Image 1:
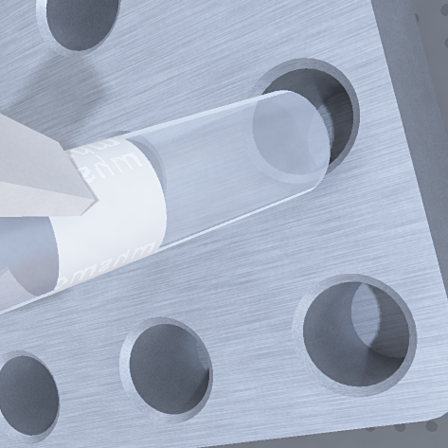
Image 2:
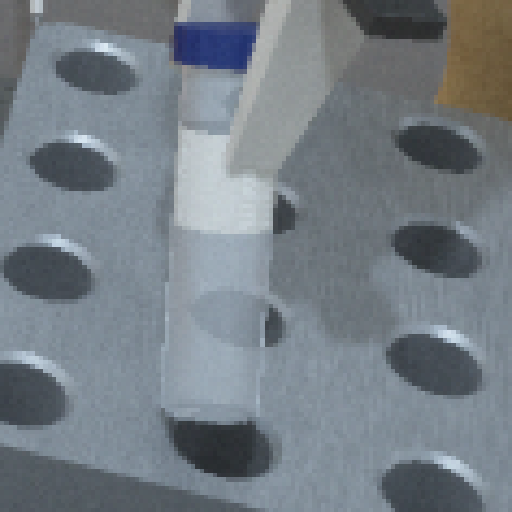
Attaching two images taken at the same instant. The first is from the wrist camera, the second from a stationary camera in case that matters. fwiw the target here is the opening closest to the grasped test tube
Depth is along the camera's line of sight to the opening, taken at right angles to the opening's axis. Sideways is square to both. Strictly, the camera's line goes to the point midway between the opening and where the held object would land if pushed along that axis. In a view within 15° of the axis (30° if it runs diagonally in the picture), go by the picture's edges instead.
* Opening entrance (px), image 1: (297, 121)
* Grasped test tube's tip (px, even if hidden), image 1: (290, 142)
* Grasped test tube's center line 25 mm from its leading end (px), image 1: (207, 170)
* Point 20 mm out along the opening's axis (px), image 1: (264, 112)
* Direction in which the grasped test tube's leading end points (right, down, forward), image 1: [0.79, -0.33, 0.52]
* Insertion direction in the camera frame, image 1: [0.54, -0.09, 0.84]
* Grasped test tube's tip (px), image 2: (208, 412)
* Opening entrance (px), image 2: (224, 438)
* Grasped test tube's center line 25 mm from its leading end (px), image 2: (215, 311)
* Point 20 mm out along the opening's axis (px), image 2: (243, 376)
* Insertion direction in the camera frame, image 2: [-0.09, 0.81, 0.58]
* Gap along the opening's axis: 6 mm
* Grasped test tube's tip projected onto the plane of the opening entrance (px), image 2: (203, 430)
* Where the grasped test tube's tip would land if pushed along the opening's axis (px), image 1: (299, 144)
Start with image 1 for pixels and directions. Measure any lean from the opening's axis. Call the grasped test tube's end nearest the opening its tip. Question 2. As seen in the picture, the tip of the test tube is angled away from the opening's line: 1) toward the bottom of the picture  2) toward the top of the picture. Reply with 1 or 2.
2
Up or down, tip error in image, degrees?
Up 21°
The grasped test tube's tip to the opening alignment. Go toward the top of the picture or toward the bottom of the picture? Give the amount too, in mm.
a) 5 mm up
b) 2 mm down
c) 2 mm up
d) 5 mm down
a
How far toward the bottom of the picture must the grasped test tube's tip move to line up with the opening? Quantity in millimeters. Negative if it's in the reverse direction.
-5
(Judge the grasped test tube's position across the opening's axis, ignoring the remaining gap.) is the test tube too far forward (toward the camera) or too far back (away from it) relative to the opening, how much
too far forward, 2 mm
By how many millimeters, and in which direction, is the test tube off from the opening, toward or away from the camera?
2 mm toward the camera
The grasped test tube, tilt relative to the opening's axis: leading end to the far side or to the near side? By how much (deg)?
Near side, 18°
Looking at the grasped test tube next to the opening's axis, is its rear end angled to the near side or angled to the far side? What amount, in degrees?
Far side, 18°
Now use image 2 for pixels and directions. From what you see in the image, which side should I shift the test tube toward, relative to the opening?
The right
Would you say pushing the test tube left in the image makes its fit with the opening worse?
Yes
